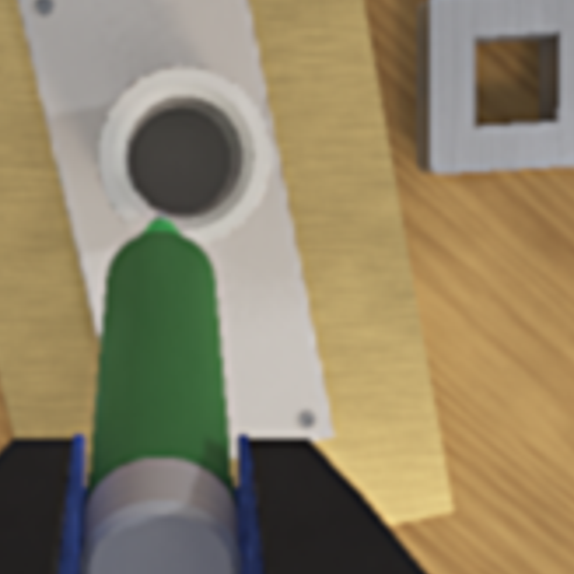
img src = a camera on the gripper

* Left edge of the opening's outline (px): (124, 157)
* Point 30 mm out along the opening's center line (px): (188, 153)
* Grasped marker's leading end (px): (160, 217)
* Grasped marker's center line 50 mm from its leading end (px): (160, 341)
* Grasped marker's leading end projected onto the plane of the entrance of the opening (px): (160, 216)
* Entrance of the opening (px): (184, 157)
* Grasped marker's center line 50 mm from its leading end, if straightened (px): (162, 225)
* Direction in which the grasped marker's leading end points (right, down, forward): [0.00, -0.55, 0.83]
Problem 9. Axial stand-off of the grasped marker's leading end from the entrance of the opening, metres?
Unclear when looking along the axis: about 0.0000 to 0.0180 m. A side view would help.
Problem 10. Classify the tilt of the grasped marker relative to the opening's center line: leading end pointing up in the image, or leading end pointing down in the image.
Up
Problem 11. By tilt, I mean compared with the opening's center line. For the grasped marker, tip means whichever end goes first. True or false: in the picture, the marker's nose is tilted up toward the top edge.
True
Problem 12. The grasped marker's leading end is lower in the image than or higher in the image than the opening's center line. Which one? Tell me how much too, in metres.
Lower, 0.0099 m
